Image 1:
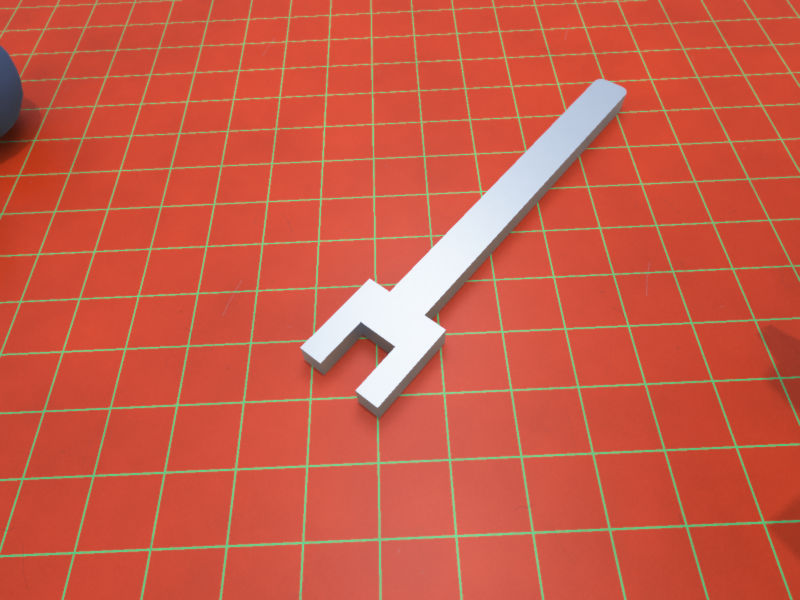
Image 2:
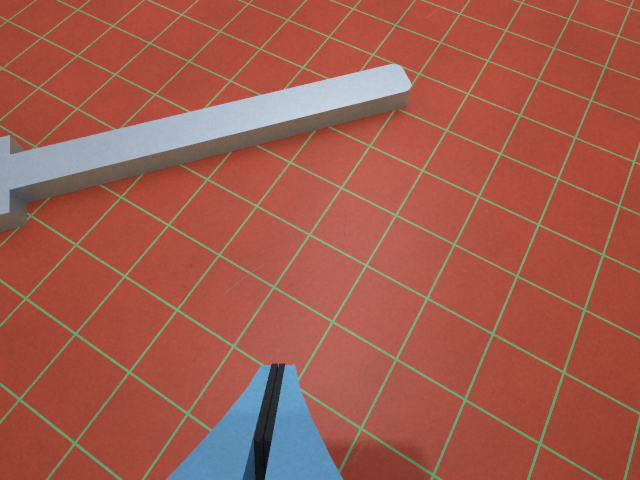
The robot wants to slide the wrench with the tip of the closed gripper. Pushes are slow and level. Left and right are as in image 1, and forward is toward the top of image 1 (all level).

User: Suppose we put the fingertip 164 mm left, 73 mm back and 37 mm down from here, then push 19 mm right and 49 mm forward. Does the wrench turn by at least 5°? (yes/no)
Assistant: no
